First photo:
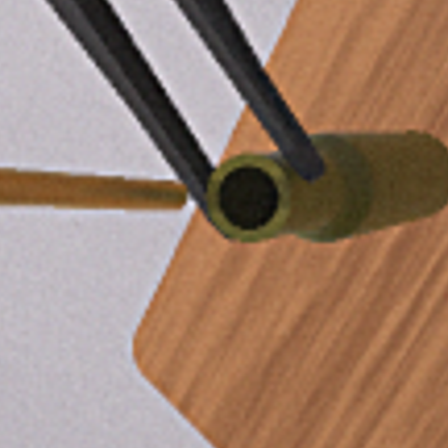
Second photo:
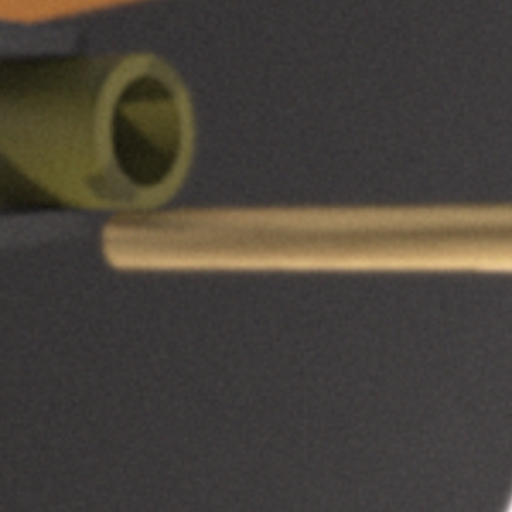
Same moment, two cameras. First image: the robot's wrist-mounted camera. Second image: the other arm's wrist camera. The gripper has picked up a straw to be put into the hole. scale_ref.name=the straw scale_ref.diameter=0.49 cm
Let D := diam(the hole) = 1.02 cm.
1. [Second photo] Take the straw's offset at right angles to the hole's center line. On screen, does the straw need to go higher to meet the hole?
Yes
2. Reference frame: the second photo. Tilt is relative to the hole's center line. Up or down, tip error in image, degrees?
Down 2°
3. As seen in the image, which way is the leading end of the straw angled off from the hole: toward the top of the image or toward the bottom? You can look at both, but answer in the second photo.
bottom
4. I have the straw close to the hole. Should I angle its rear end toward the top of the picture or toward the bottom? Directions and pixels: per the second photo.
Bottom
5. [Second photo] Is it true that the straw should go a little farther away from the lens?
Yes
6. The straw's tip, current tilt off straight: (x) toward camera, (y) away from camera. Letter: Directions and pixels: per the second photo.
y
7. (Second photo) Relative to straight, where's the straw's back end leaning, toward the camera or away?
It's leaning toward the camera.
